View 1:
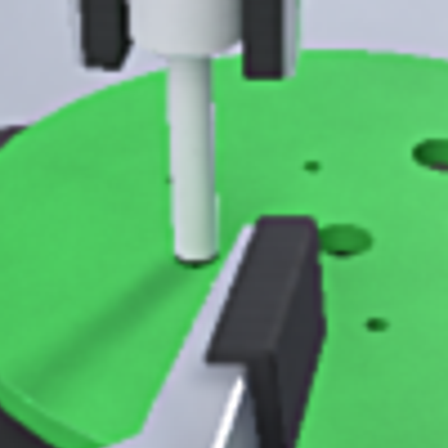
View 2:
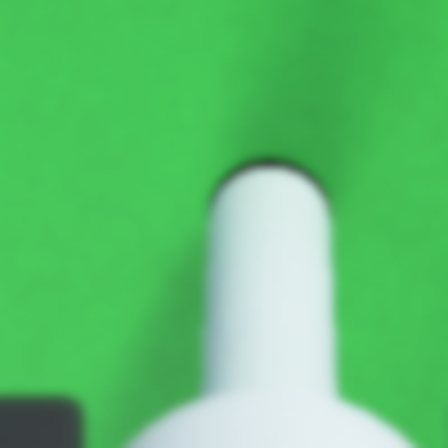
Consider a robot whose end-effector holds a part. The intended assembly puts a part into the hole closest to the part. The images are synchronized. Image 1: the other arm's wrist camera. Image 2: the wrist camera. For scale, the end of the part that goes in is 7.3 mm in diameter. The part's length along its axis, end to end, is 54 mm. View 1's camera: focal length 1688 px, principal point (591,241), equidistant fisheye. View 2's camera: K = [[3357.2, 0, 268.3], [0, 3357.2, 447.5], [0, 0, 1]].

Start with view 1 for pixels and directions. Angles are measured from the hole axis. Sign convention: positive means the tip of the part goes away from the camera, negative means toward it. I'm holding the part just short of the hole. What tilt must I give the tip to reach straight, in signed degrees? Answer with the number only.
-2
